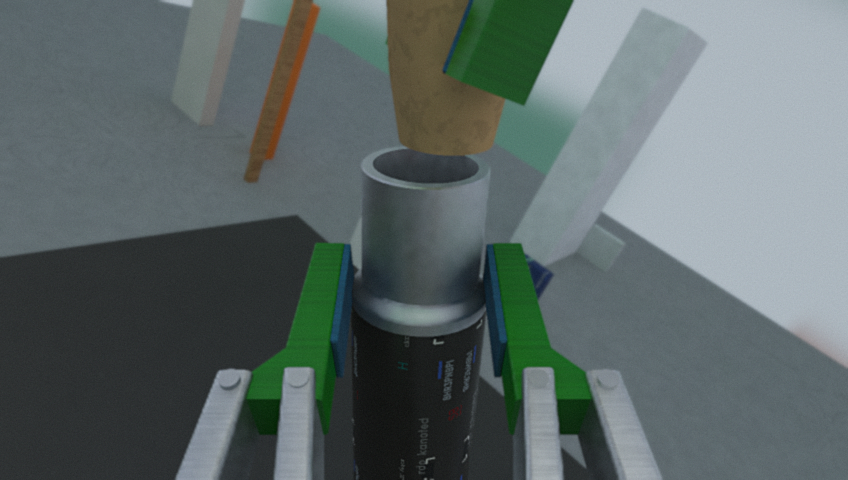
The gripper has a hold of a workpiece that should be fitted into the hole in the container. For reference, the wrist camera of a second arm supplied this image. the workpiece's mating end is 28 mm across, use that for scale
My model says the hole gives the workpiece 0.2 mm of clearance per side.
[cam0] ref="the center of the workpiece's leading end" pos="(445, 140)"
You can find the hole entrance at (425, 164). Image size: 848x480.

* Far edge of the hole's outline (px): (427, 148)
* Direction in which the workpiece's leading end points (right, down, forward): [-0.04, 0.89, 0.45]
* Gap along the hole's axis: 10.1 mm
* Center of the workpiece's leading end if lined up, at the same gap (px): (427, 127)
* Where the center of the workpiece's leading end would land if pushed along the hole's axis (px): (443, 180)

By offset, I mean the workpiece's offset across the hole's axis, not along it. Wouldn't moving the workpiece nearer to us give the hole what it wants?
No
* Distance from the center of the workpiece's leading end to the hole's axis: 12.2 mm
